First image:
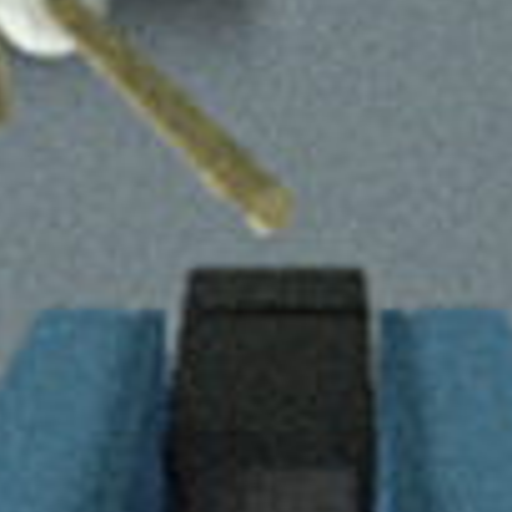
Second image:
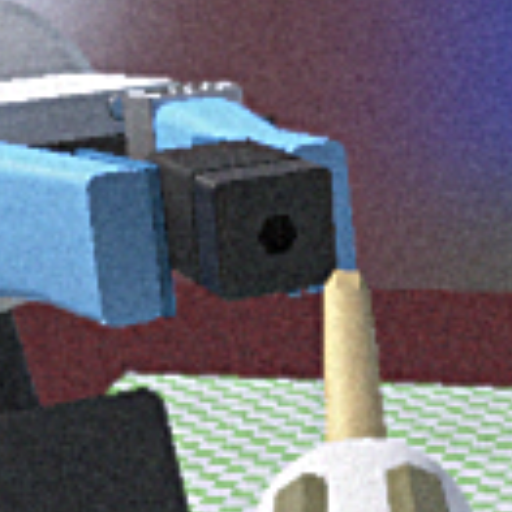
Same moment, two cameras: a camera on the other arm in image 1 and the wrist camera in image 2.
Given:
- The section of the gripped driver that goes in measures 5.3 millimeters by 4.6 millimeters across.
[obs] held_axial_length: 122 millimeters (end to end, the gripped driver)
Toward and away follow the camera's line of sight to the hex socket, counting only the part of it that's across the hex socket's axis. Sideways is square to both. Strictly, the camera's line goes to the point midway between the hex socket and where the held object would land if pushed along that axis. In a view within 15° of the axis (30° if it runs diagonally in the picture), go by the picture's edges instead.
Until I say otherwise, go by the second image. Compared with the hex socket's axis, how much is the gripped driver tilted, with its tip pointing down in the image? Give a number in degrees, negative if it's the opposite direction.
-11
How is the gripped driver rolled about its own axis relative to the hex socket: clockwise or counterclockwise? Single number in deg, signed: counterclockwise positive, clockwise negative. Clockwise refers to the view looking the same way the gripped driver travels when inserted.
-6
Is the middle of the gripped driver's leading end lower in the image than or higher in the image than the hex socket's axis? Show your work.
Tip at (346, 289), hex socket at (278, 234)
Gap along the axis ≈ 22.7 mm
Pushed straight in, it lands at (271, 251)
Its miss has a component of 17.3 px down in the image
Scale that way ≈ 7.97 px/mm
Offset = 17.3 / 7.97 = 2.2 mm
Answer: Lower
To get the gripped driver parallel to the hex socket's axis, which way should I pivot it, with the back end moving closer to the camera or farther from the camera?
Farther
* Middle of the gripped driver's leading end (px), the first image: (272, 211)
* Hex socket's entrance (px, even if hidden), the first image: (278, 341)
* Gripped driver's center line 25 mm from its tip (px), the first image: (190, 131)
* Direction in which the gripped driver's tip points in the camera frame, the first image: [0.38, 0.37, -0.85]
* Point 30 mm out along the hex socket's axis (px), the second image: (380, 285)
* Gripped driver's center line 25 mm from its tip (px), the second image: (350, 343)
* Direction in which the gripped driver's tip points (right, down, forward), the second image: [-0.01, -0.23, 0.97]
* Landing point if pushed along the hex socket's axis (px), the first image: (266, 322)
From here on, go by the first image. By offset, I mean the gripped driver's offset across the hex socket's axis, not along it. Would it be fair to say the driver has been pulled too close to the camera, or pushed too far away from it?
pulled
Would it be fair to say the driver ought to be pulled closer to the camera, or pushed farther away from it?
pushed
